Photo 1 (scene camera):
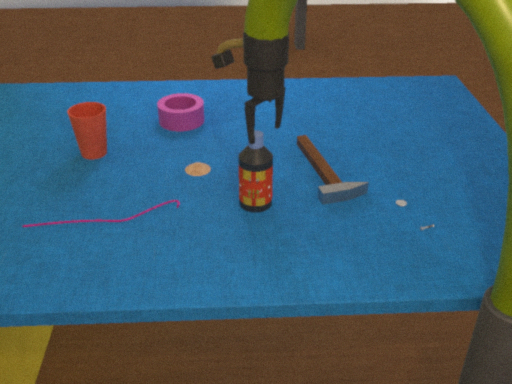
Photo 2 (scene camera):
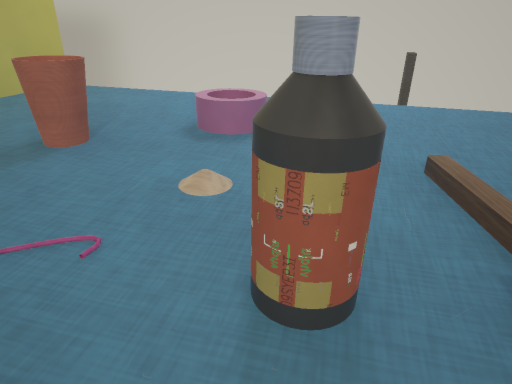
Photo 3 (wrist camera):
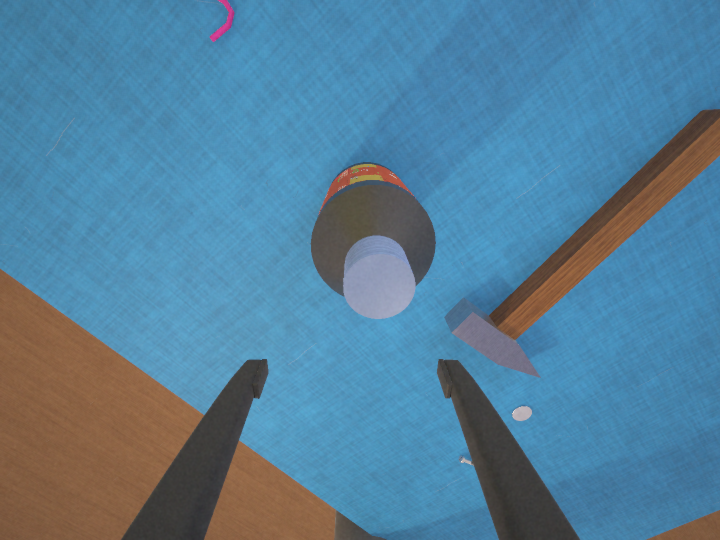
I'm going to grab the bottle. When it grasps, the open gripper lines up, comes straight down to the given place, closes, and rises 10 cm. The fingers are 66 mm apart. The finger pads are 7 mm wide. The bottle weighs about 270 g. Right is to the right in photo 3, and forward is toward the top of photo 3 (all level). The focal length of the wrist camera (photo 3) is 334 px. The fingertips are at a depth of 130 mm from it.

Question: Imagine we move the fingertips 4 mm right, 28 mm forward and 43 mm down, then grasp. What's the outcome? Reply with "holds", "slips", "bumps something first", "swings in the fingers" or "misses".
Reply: holds

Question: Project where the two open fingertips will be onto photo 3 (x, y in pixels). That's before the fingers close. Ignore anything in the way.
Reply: (291, 258) and (430, 258)
